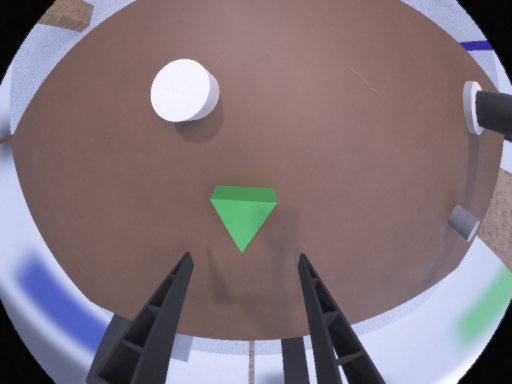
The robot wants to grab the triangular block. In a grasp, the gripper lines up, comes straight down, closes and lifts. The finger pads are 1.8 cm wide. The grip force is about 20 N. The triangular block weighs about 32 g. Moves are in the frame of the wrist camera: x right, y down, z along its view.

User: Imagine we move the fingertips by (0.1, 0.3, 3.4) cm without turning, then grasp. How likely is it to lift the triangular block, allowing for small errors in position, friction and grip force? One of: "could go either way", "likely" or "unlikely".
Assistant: unlikely

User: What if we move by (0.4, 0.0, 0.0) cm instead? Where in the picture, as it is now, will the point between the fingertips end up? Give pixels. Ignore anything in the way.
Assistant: (249, 261)

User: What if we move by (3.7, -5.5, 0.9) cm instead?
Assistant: (287, 197)

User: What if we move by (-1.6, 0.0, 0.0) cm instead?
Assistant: (225, 261)

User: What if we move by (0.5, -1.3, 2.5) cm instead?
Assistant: (251, 239)
